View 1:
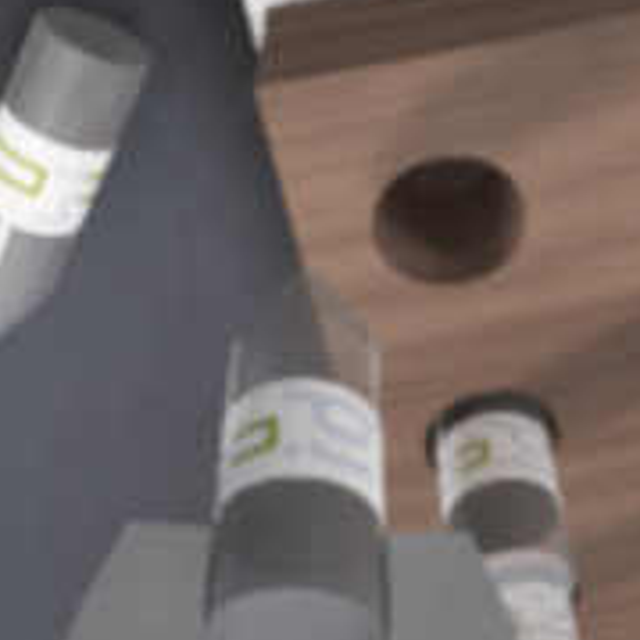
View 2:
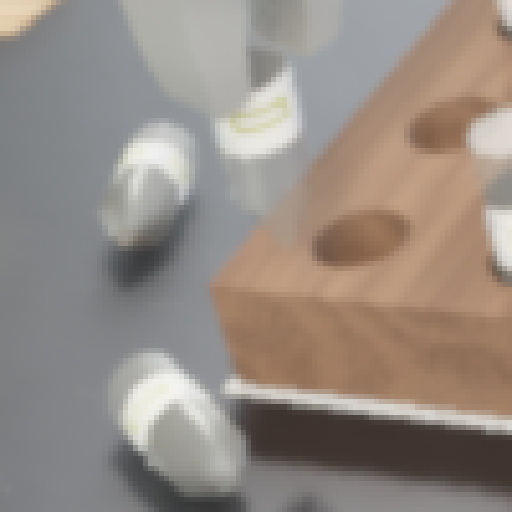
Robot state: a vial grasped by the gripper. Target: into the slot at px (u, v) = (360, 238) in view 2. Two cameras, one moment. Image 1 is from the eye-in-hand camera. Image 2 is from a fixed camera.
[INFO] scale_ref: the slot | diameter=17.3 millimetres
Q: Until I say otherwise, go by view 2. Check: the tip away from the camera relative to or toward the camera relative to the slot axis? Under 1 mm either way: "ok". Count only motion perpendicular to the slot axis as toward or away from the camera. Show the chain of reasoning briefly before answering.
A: View 2: tip at (288, 241), slot at (360, 238)
View 1: tip at (306, 280), slot at (449, 223)
Let g be the gap along the axis, d the offset away from view 2's camera, and s the offset to the right in view 2
s ≈ -11.6 mm
In view 2 it looks 2.8 mm out along the axis: 0.85 g + 0.53 d + 0.01 s = 2.8
In view 1 it looks 3.5 mm out along the axis: 0.56 g - 0.52 d + 0.64 s = 3.5
Solving: g = 9.9 mm, d = -10.4 mm
Final answer: Toward
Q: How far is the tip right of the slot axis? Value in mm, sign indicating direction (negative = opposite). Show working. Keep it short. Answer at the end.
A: Tip at (288, 241), slot at (360, 238)
Gap along the axis ≈ 9.7 mm
Pushed straight in, it lands at (302, 289)
Its miss has a component of 69.9 px left
Scale that way ≈ 6.04 px/mm
Offset = 69.9 / 6.04 = 11.6 mm
Final answer: -11.6
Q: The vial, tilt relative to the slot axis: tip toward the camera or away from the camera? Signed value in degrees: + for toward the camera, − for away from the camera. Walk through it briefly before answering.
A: Tip at (288, 241)
20 mm back along its center line: (262, 140)
If it were straight, that would be at (259, 139)
The difference has a component of 1.9 px toward the camera
At about 3.12 px/mm, that's 1.9 / 3.12 = 0.6 mm
Its back end leans asin(0.6 / 20) = 2° that way, so its tip points away from the camera
Final answer: -2
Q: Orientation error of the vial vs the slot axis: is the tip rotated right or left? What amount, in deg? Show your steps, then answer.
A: Tip at (288, 241)
20 mm back along its center line: (262, 140)
If it were straight, that would be at (259, 139)
The difference has a component of 2.6 px right
At about 6.25 px/mm, that's 2.6 / 6.25 = 0.4 mm
Its back end leans asin(0.4 / 20) = 1° that way, so its tip points left
Final answer: Left, 1°
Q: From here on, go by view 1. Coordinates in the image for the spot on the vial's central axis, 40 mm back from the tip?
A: (297, 599)
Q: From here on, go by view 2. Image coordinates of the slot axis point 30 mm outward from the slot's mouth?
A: (319, 86)
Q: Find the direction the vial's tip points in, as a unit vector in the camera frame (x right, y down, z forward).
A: [0.26, 0.74, 0.62]
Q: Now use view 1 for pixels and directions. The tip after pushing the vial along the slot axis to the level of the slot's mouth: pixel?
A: (308, 227)
